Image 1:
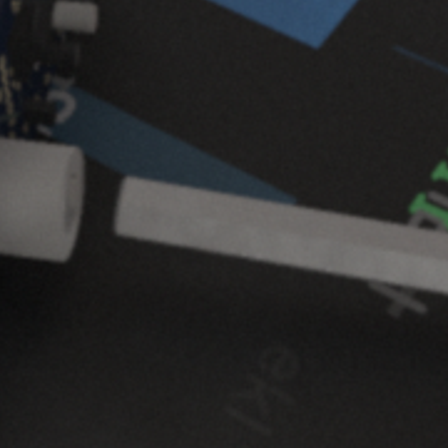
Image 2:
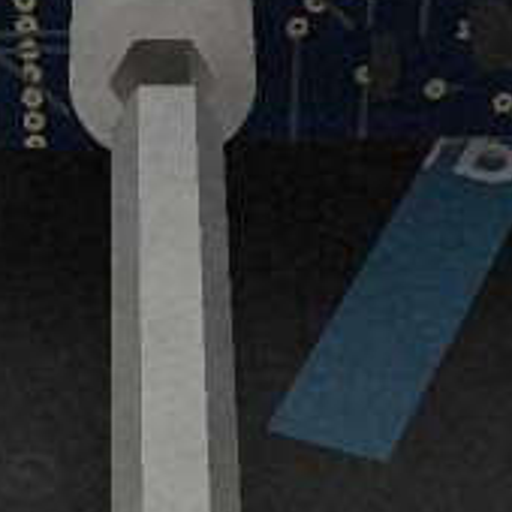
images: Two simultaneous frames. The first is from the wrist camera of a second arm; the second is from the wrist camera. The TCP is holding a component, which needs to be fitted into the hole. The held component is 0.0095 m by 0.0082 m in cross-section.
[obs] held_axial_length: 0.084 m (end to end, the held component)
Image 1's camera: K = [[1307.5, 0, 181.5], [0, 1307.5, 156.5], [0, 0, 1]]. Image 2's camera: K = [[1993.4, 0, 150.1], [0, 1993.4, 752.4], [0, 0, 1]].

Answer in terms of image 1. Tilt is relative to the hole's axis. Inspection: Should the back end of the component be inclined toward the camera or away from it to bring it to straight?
The back end should be inclined 4° toward the camera.
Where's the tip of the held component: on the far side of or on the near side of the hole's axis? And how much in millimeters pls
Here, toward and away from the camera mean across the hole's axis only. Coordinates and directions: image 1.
near side, 0.4 mm
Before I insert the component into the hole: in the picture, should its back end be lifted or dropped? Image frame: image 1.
Lifted
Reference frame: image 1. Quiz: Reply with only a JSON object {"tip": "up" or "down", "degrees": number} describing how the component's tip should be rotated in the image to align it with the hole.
{"tip": "down", "degrees": 3}
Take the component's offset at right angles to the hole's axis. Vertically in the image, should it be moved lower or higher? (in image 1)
Lower
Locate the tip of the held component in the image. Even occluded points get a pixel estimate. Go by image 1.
(118, 206)
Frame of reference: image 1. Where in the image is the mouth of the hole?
(70, 204)
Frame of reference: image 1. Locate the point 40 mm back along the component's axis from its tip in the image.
(392, 254)
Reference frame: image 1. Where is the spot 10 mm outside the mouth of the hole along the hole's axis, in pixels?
(138, 212)
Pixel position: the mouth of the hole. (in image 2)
(162, 82)
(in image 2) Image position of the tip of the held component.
(166, 121)
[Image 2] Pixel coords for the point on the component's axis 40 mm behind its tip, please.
(175, 467)
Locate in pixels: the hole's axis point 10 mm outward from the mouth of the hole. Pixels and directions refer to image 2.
(163, 148)
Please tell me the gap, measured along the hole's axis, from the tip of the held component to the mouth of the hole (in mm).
7.1 mm
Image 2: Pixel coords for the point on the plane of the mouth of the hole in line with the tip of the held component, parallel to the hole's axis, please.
(166, 75)
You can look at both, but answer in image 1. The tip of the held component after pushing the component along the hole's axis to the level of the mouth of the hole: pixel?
(70, 199)
